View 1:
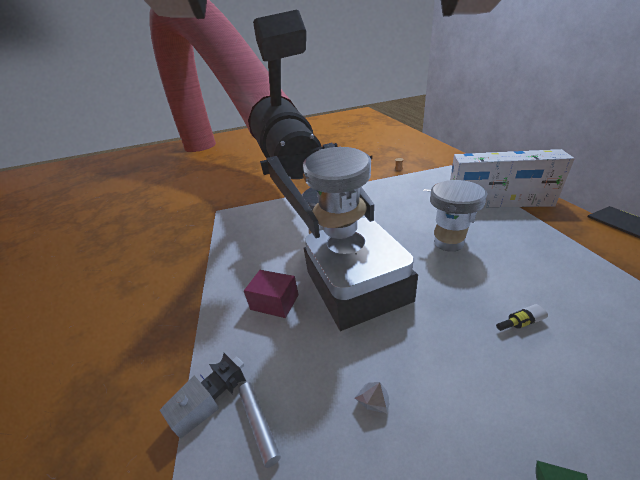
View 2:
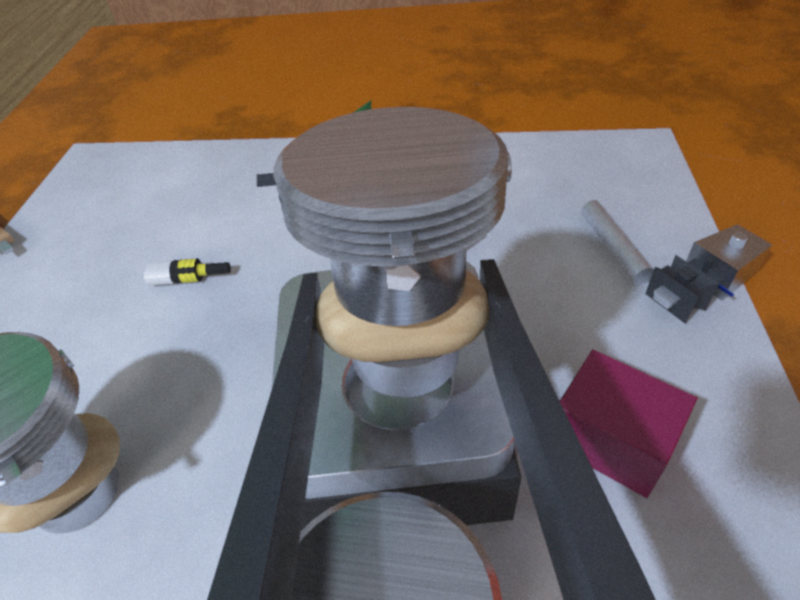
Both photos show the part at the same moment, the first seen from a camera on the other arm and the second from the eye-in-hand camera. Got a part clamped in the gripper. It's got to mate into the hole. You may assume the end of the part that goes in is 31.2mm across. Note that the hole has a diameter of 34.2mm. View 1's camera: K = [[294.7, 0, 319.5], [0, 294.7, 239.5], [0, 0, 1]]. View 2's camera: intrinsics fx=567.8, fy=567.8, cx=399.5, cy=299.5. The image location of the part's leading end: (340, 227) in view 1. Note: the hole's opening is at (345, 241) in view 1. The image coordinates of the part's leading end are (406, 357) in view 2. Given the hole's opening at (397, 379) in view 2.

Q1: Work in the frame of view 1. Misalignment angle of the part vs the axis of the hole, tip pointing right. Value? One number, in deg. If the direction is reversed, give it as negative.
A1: -1
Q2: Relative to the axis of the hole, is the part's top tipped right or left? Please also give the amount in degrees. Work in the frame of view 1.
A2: Right, 1°
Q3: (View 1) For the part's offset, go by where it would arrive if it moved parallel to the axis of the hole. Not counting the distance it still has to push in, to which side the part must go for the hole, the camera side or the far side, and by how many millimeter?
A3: To the camera side, 1 mm.
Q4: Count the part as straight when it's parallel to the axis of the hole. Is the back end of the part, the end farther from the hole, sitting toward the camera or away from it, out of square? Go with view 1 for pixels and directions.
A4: Toward the camera
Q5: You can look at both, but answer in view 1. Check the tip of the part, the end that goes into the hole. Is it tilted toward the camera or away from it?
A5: Away from it
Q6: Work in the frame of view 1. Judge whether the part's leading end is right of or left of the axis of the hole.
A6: Left
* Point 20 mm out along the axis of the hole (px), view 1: (344, 223)
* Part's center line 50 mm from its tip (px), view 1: (337, 179)
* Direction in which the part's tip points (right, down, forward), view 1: [0.09, 0.74, 0.67]
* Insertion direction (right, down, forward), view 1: [0.11, 0.81, 0.58]
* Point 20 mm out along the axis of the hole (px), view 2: (392, 340)
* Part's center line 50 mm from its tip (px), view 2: (394, 213)
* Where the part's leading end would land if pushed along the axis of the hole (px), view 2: (408, 386)
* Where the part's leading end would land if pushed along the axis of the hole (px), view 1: (341, 241)
